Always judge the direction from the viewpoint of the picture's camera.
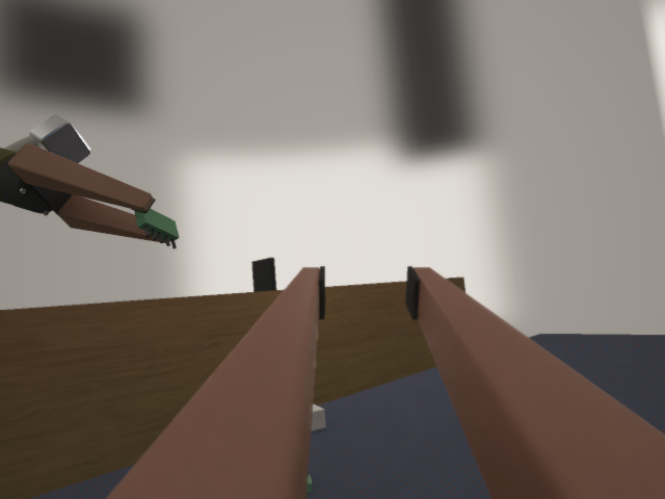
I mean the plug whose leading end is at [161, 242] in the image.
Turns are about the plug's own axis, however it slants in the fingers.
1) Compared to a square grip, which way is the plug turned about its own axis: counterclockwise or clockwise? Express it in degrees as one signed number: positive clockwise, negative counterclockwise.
-23
